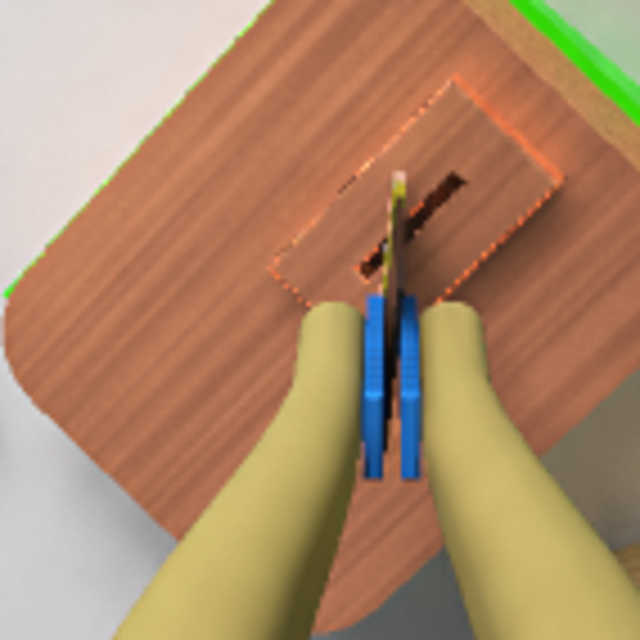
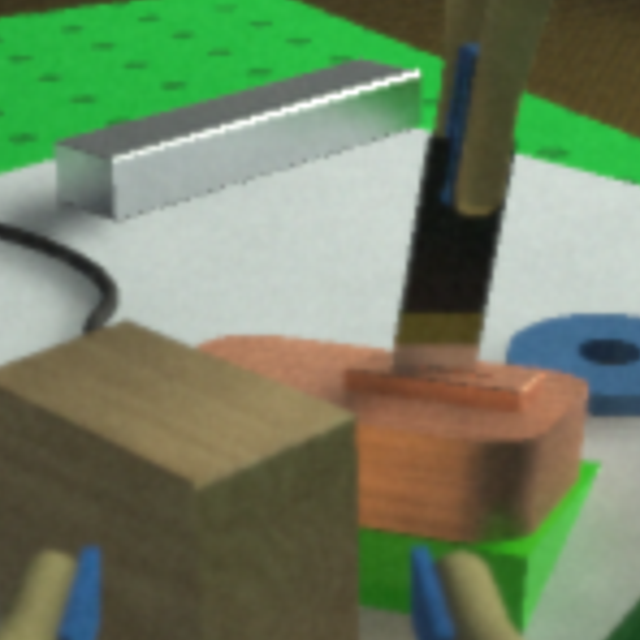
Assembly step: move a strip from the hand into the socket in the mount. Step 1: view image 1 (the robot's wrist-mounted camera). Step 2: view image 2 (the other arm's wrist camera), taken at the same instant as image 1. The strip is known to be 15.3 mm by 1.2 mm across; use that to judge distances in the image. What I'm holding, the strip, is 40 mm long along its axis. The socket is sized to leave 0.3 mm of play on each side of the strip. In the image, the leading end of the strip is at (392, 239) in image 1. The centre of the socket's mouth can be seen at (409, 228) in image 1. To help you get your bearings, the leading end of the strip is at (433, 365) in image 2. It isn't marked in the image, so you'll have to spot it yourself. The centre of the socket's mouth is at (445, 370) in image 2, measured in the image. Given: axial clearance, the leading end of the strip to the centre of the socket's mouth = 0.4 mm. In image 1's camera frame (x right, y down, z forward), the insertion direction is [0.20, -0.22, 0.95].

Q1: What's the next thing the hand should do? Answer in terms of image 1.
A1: Swing the strip's rear end 11.8° to the left, pivoting on its leading end. Roll it 36.7° clockwise, as seen from its rear end. Move the strip 1.9 mm to the right and 1.3 mm toward the top of the picture. Then push it straight in.

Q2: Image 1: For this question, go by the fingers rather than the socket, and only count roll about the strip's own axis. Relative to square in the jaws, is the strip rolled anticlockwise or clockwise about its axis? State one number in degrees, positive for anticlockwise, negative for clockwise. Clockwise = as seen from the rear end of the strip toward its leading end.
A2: -5.9
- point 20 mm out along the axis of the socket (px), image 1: (370, 282)
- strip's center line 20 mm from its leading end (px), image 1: (392, 298)
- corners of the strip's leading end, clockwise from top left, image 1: (394, 171), (404, 172), (390, 306), (379, 305)
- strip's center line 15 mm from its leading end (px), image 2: (447, 284)
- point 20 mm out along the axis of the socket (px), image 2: (454, 253)
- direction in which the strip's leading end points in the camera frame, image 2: [-0.11, 0.90, 0.42]
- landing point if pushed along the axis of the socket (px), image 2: (433, 367)
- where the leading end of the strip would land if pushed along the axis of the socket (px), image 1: (392, 238)

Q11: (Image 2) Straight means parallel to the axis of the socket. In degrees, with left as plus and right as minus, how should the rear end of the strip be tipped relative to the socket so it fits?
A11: +5.0°

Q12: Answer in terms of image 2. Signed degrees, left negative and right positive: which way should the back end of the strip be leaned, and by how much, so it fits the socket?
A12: -5.0°

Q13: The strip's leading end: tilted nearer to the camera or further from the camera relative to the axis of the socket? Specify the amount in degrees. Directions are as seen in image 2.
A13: 10.7° further

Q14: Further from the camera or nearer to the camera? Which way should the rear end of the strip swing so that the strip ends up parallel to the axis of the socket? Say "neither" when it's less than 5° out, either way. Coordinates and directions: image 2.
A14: further

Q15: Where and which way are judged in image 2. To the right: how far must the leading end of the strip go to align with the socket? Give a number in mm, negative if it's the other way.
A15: 2.0

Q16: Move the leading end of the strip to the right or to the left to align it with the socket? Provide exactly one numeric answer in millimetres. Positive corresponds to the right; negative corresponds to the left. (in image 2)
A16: 2.0
